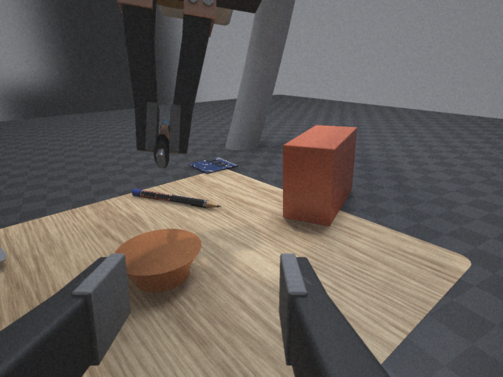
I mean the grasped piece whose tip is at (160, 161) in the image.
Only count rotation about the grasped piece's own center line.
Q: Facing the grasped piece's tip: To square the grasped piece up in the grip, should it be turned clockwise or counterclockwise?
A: clockwise
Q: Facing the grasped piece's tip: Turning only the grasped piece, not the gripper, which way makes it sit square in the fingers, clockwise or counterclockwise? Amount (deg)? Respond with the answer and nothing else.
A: 9° clockwise
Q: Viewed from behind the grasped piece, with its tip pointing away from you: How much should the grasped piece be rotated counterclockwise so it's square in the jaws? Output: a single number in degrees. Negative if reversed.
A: 9
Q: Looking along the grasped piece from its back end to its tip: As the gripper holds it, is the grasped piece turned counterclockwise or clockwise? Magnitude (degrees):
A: 9° clockwise
